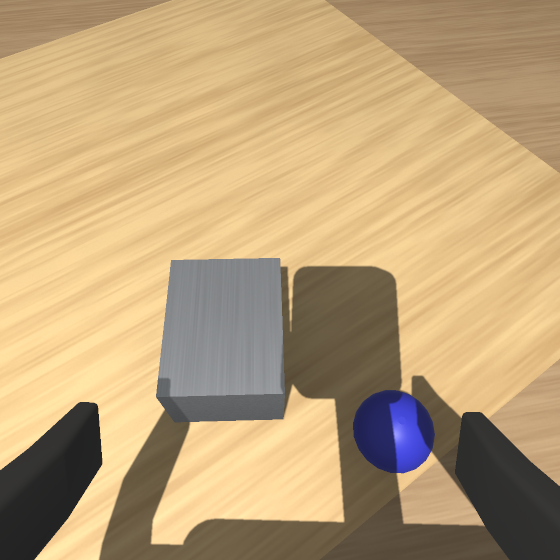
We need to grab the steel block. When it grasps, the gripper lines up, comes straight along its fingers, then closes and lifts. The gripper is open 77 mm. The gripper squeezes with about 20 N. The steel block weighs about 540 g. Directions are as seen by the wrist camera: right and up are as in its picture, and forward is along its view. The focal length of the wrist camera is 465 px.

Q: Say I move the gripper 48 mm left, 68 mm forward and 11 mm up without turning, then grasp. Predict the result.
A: A finger hits the steel block on the way in.

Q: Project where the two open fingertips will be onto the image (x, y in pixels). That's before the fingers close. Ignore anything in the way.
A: (40, 342) and (253, 347)
